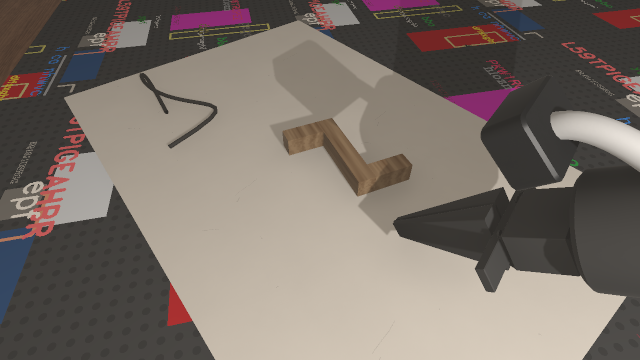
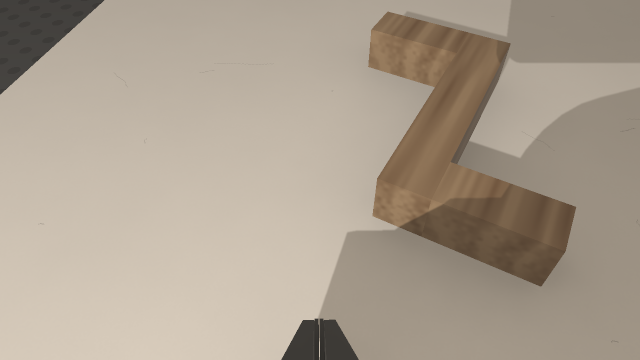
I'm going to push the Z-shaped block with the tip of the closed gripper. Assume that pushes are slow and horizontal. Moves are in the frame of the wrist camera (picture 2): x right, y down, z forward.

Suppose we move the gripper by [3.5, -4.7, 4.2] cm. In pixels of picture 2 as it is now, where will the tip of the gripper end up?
[421, 163]

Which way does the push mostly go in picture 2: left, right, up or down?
up

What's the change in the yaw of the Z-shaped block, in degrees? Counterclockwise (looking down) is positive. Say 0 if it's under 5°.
0

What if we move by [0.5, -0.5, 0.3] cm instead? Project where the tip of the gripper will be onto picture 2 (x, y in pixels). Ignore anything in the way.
[337, 318]

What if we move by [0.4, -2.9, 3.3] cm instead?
[332, 217]
